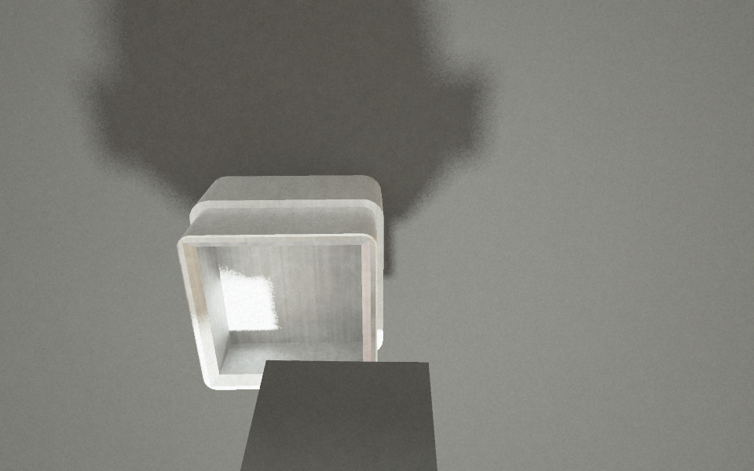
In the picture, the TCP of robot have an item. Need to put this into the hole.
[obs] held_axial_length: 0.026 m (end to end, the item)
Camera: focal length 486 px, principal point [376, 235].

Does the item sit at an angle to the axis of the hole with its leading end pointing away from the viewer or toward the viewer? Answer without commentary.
Toward
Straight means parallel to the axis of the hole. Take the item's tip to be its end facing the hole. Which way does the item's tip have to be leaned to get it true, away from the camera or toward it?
Away
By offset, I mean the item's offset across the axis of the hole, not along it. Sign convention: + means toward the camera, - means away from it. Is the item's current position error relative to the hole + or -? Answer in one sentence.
The error is -.
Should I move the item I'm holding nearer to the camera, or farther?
I should move it nearer.
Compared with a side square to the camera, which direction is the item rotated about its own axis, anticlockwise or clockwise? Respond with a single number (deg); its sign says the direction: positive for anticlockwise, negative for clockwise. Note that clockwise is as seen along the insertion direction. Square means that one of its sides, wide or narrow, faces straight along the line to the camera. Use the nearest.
4
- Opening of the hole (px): [284, 318]
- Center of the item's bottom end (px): [349, 405]
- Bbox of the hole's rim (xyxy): [193, 248, 363, 380]
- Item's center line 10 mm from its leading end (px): [347, 451]
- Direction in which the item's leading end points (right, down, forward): [0.01, -0.63, 0.78]
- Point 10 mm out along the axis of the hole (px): [277, 346]
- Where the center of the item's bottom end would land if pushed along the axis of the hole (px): [351, 355]
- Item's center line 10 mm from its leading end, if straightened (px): [348, 444]
